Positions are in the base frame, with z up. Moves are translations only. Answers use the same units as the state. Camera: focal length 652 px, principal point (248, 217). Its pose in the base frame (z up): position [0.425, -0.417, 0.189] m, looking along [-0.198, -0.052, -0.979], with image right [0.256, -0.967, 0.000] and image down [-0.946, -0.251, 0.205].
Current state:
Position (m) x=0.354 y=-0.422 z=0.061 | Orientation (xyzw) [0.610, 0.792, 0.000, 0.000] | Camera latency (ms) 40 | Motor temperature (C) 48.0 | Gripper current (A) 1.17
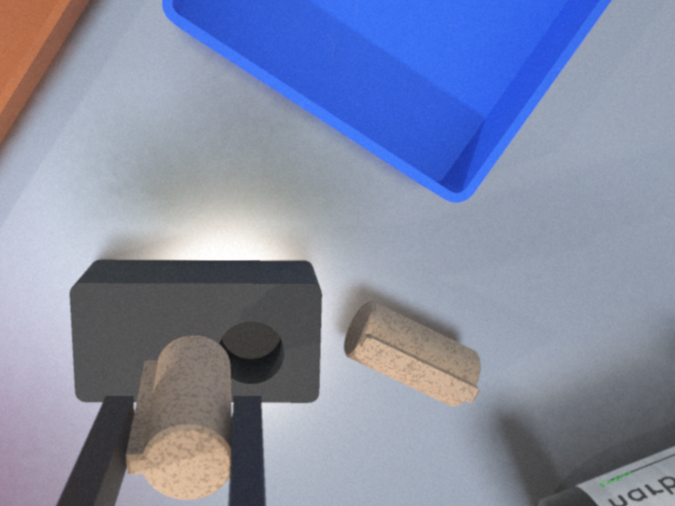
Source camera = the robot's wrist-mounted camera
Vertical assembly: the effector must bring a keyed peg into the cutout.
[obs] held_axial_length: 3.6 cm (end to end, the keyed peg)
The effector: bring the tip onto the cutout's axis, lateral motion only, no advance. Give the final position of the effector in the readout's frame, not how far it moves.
x=0.354 y=-0.437 z=0.061
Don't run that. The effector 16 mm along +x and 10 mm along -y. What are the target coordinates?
x=0.370 y=-0.432 z=0.061
